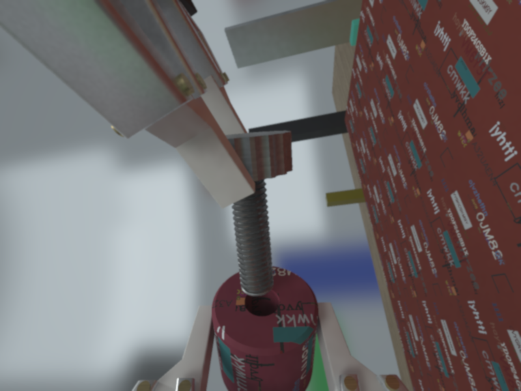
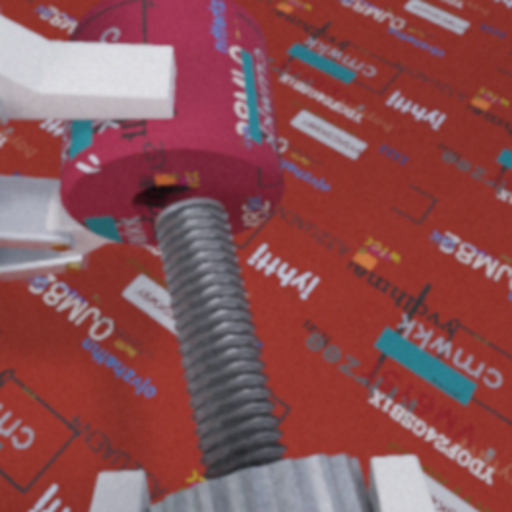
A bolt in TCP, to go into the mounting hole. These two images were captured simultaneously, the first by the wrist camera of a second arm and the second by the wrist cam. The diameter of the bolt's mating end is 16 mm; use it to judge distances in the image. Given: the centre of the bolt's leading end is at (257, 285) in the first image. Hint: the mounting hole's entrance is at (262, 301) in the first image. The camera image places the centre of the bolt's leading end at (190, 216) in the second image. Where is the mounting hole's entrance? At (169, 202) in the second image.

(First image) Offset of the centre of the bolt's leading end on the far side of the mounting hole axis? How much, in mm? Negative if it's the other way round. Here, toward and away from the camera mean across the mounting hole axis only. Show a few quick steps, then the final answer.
The first image: tip at (257, 285), mounting hole at (262, 301)
The second image: tip at (190, 216), mounting hole at (169, 202)
Let g be the gap along the axis, d the offset away from the first image's camera, and s the offset to the right in the first image
s ≈ -1.9 mm
In the first image it looks 6.7 mm out along the axis: 0.66 g + 0.75 d + 0.01 s = 6.7
In the second image it looks 3.3 mm out along the axis: 0.88 g - 0.05 d + 0.46 s = 3.3
Solving: g = 5.0 mm, d = 4.6 mm
Final answer: 4.6
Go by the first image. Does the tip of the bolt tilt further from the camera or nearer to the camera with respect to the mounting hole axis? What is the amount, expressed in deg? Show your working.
If it were straight, the bolt would be seen about 45° from end-on
It's seen about 53° from end-on
Its rear end leans 53 - 45 = 8° further from the camera, so its tip points nearer to the camera
Final answer: 8 degrees nearer
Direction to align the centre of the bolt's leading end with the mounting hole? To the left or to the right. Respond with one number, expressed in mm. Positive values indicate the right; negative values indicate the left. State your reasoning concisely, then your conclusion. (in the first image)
Tip at (257, 285), mounting hole at (262, 301)
Gap along the axis ≈ 5.0 mm
Pushed straight in, it lands at (257, 293)
Its miss has a component of 3.9 px to the left
Scale that way ≈ 2.09 px/mm
Offset = 3.9 / 2.09 = 1.9 mm
Final answer: 1.9
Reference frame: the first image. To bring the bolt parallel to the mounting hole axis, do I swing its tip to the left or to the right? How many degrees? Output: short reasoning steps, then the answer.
Tip at (257, 285)
50 mm back along its center line: (247, 184)
If it were straight, that would be at (253, 190)
The difference has a component of 5.3 px to the left
At about 2.45 px/mm, that's 5.3 / 2.45 = 2.2 mm
Its rear end leans asin(2.2 / 50) = 3° that way, so its tip points to the right
Final answer: 3 degrees left
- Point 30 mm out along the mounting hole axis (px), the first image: (260, 249)
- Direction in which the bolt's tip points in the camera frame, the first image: [0.08, 0.96, 0.27]
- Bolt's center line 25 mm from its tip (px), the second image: (214, 324)
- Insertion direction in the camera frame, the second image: [-0.08, -0.85, 0.52]
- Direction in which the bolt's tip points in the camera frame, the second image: [-0.23, -0.80, 0.56]
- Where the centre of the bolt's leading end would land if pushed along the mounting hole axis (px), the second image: (189, 196)
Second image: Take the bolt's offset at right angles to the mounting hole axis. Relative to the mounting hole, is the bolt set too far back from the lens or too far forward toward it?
Too far forward toward the lens, 2.3 mm.
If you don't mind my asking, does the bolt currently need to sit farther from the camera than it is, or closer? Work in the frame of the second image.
farther
